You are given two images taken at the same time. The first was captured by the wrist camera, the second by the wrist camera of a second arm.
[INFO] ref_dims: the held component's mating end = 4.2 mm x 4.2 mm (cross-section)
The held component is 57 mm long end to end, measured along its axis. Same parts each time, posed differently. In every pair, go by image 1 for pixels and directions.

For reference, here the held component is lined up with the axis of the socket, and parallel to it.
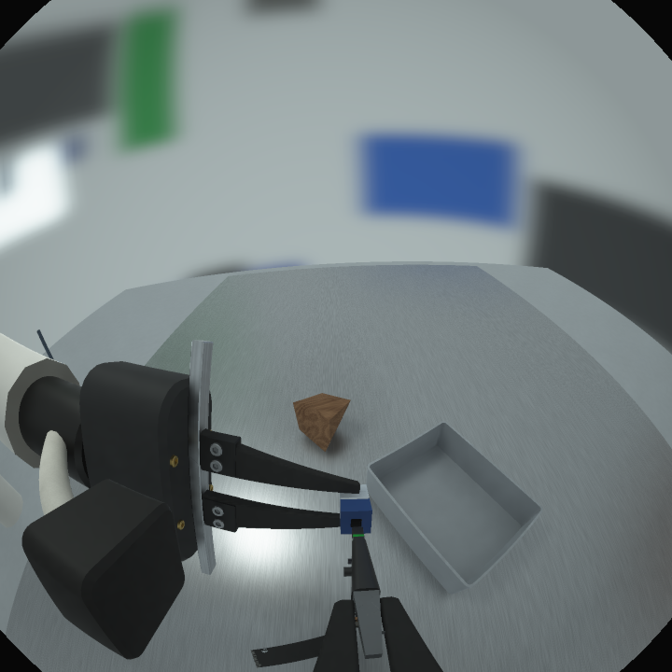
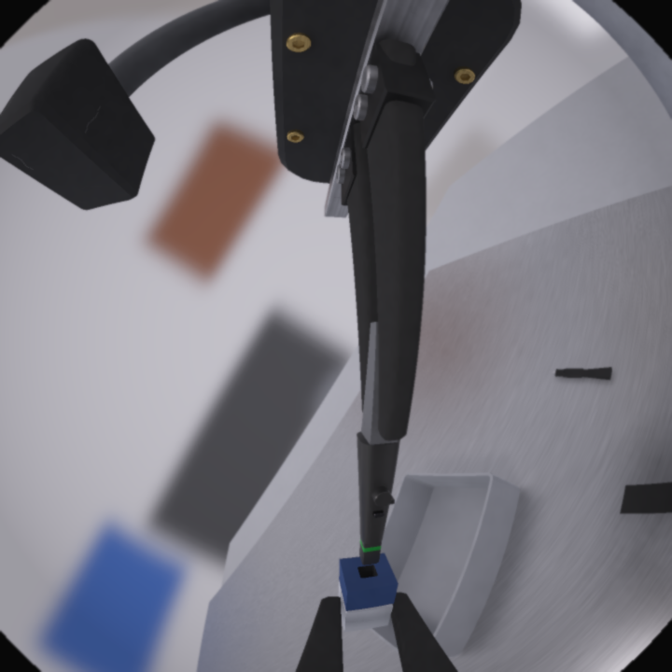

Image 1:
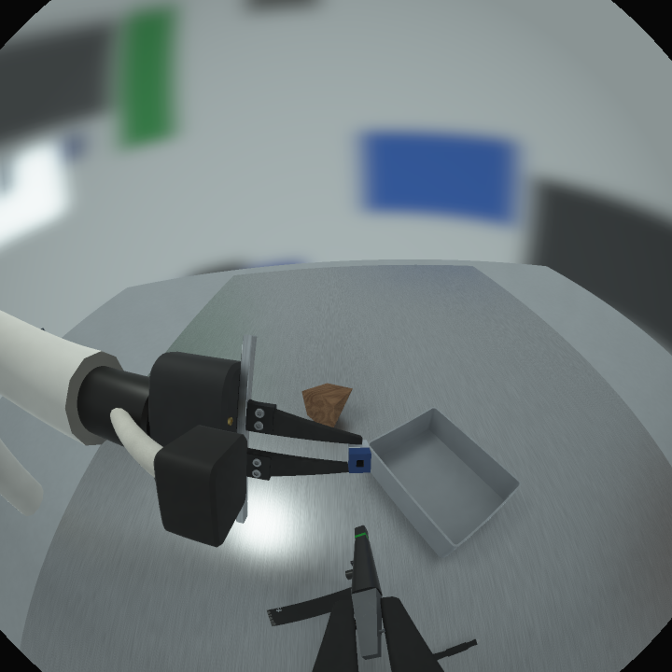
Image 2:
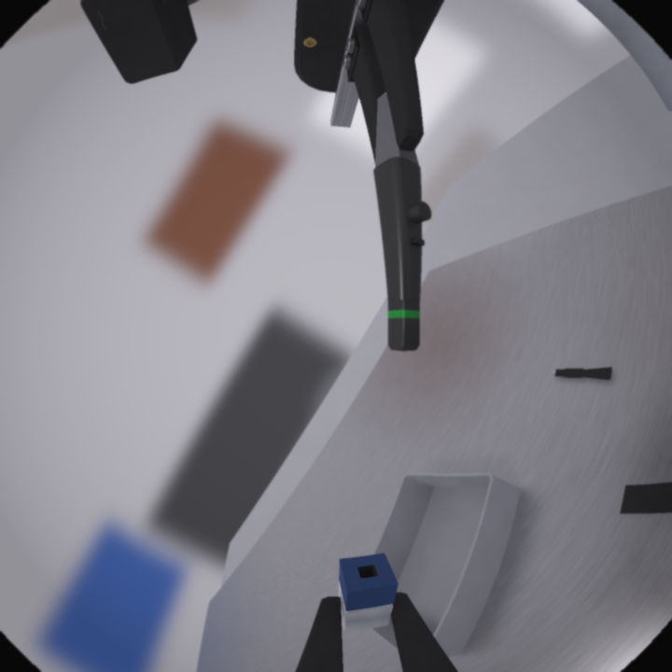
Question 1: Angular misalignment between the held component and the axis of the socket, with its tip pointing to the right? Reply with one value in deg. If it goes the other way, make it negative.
2

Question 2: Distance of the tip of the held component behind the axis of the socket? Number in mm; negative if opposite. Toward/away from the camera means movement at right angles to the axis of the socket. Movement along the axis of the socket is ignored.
1.9

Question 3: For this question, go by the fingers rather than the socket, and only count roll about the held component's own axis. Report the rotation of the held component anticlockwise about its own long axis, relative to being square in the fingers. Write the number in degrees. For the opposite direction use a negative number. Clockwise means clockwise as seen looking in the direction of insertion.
23

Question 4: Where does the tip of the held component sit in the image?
[361, 529]

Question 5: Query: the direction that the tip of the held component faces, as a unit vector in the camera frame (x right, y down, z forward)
[0.04, 0.00, 1.00]

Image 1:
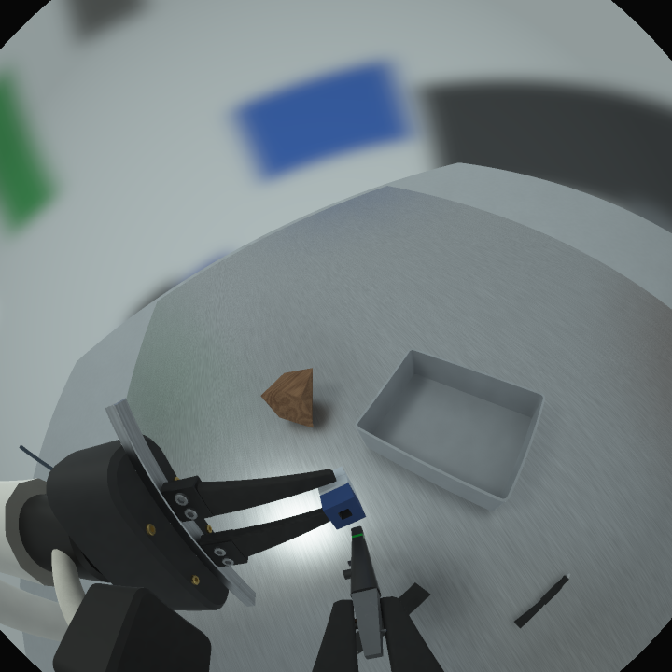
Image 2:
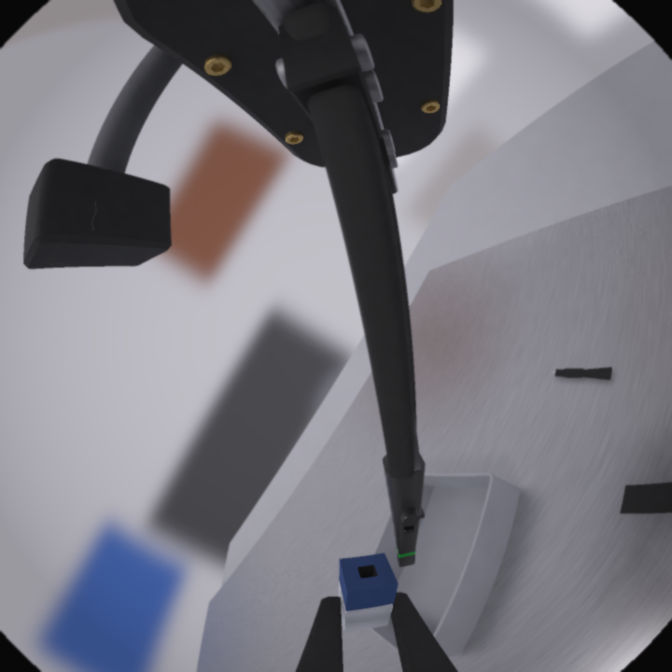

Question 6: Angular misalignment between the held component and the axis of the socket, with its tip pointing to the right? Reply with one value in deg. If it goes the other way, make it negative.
8

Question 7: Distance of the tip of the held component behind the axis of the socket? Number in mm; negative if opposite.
10.2

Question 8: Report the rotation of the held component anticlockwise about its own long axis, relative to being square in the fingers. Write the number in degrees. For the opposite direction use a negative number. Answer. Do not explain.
17

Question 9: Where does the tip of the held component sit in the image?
[357, 529]

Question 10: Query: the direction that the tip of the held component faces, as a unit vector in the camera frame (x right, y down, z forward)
[0.01, 0.01, 1.00]

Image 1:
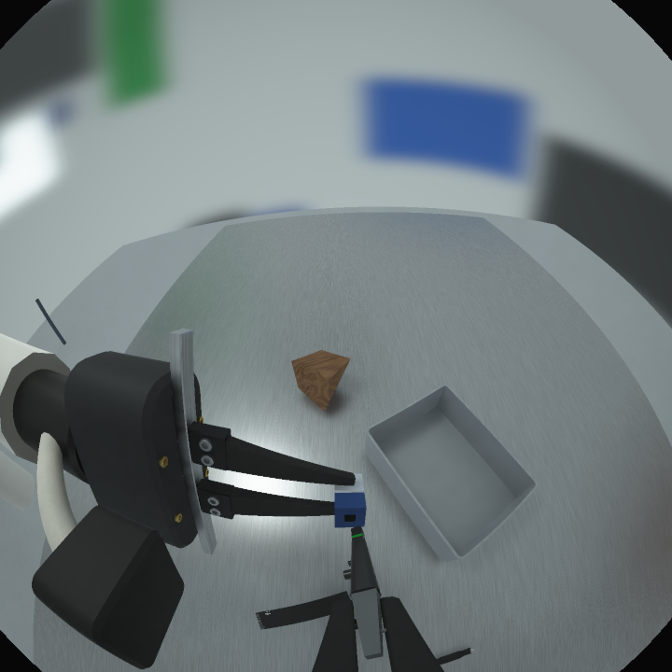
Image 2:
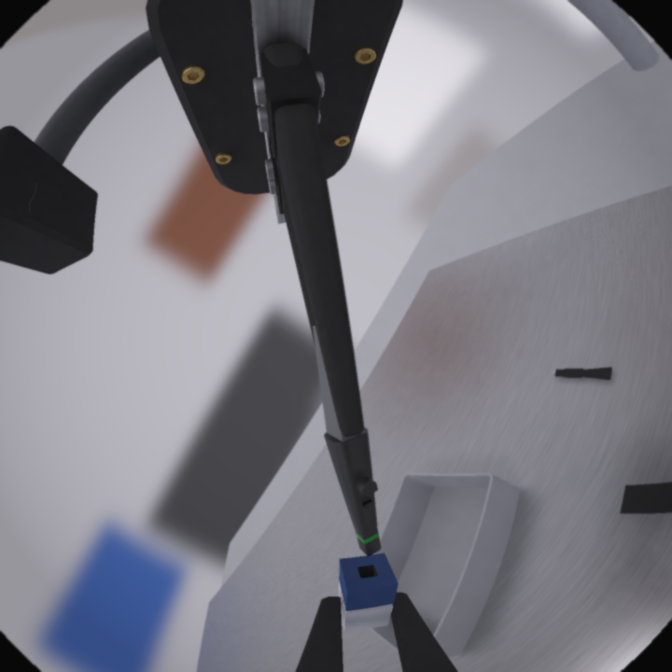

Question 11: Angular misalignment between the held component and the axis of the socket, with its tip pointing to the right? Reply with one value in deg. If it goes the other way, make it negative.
-1

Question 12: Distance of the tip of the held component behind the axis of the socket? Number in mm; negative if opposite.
1.3

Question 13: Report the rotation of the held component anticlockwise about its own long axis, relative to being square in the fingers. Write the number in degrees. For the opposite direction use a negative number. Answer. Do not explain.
18

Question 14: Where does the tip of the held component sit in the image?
[357, 529]

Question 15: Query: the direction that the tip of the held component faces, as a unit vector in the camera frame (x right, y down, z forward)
[0.01, 0.01, 1.00]

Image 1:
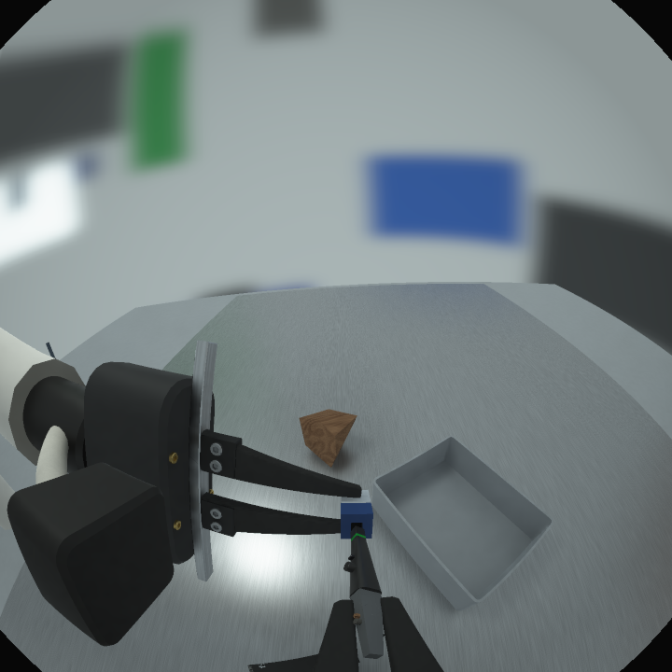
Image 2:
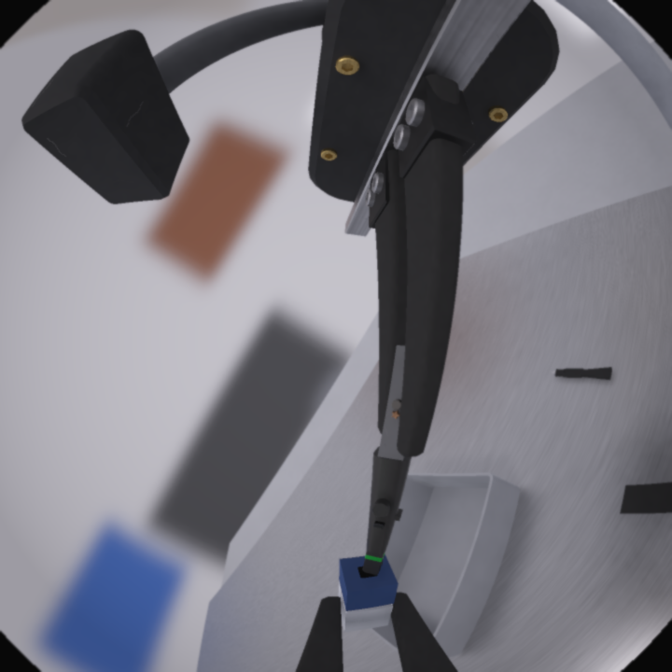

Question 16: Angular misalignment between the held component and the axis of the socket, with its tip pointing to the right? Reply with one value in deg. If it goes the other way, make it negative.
-1

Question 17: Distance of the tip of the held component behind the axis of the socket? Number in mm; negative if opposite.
1.2

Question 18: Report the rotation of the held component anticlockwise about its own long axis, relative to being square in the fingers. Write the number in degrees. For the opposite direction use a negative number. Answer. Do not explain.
-30

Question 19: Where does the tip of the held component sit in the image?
[357, 529]

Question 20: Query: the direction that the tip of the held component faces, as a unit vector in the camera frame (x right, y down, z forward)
[0.01, 0.01, 1.00]

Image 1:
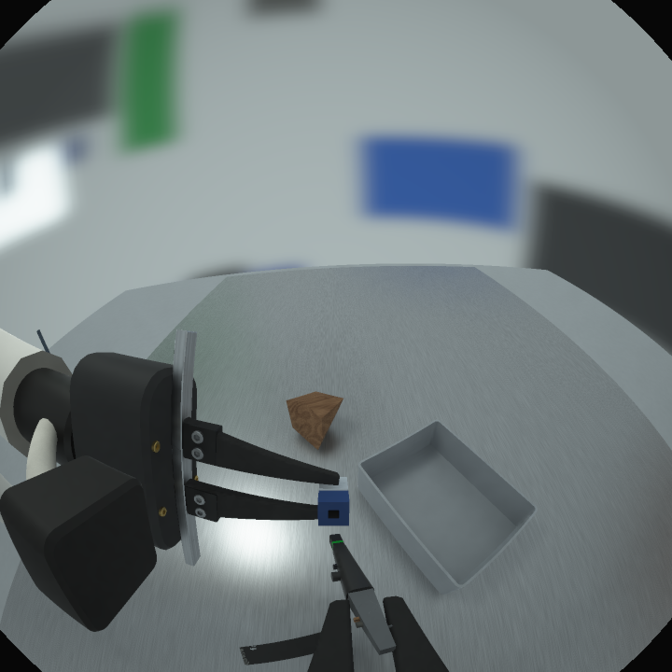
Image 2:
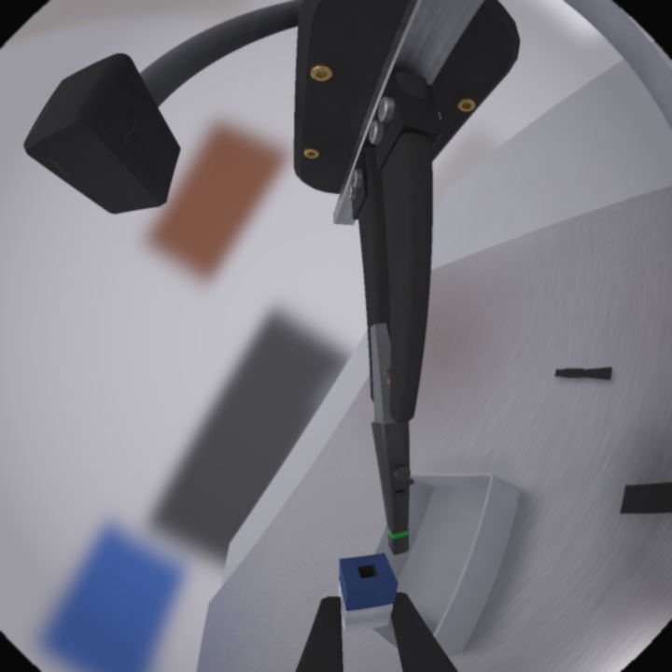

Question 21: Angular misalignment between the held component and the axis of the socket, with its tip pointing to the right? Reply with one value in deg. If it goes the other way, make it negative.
-12

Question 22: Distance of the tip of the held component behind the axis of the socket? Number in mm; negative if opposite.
7.7

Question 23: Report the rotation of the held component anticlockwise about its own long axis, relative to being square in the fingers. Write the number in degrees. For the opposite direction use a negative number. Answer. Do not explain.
0

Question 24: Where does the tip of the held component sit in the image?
[334, 537]

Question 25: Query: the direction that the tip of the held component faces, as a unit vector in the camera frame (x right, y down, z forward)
[-0.21, 0.10, 0.97]
